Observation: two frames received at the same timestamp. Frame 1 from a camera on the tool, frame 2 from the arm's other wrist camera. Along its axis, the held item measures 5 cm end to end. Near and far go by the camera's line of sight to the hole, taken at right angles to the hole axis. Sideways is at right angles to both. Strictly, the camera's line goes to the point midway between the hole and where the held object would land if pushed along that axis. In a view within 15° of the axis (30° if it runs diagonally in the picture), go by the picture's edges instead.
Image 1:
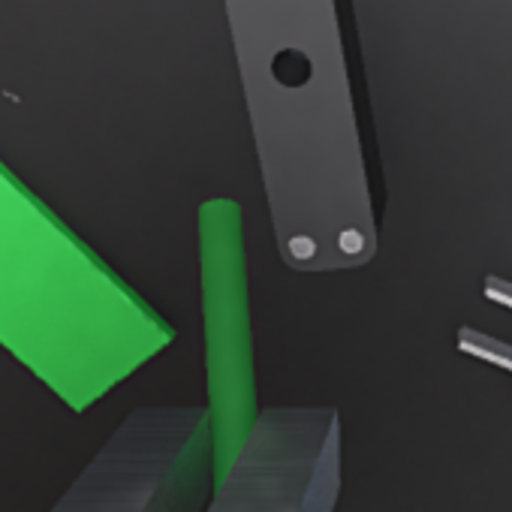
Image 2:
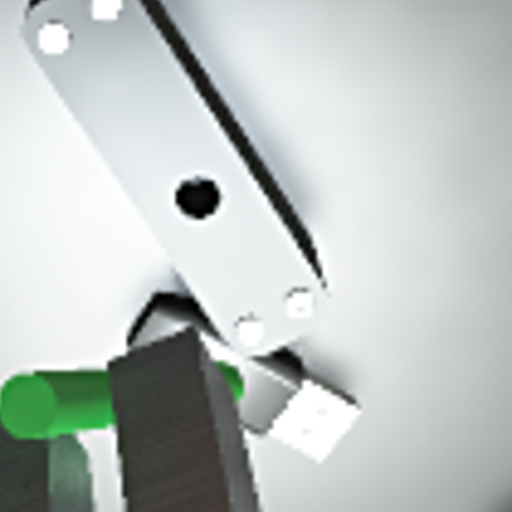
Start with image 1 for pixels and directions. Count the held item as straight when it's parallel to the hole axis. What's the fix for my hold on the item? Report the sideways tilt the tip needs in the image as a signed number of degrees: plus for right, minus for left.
23.2°
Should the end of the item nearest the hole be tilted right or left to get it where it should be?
right
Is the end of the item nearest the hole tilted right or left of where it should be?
left
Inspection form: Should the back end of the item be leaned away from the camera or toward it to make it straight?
The back end should be leaned 24.9° toward the camera.
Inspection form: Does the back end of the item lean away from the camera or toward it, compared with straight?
The back end leans 24.9° away from the camera.
